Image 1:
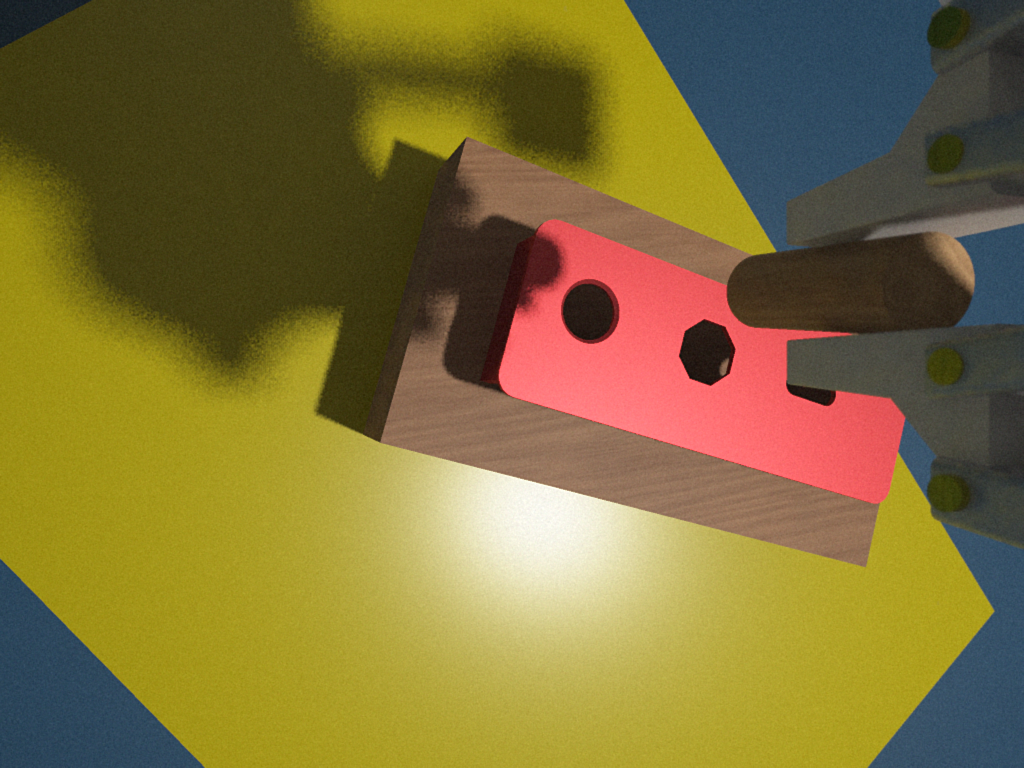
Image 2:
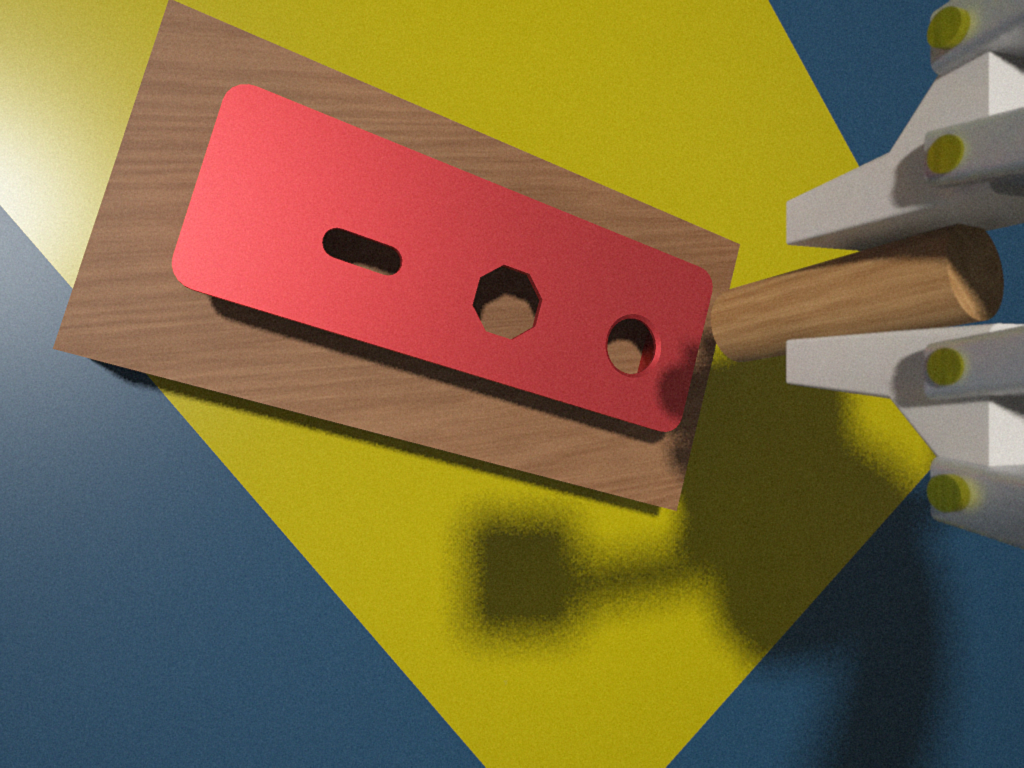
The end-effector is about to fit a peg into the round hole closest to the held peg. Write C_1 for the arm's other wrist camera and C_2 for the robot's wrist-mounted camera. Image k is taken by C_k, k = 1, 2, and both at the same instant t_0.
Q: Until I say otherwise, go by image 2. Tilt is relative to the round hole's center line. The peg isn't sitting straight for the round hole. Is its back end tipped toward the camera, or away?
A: Away
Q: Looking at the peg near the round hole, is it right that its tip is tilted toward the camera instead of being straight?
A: Yes
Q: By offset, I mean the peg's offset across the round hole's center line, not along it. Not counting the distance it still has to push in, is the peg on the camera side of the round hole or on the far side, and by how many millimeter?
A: On the camera side, 9 mm.
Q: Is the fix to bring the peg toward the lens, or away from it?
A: Away from the lens, 9 mm.
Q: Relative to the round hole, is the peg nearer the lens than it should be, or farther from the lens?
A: Nearer
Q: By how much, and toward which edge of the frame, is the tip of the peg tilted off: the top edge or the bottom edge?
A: 5.0° toward the bottom edge
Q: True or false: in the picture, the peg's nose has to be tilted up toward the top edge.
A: True
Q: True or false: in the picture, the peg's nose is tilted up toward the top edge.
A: False
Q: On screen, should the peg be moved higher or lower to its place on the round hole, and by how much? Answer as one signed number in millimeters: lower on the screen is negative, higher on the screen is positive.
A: -2 mm
